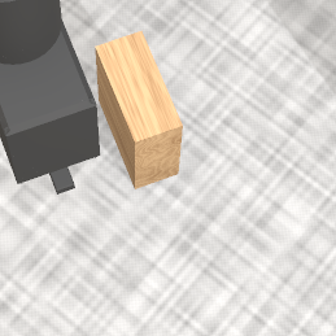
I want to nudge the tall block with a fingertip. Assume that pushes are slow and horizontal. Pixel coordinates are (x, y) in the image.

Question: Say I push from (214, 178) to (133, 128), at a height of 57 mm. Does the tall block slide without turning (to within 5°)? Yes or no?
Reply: No
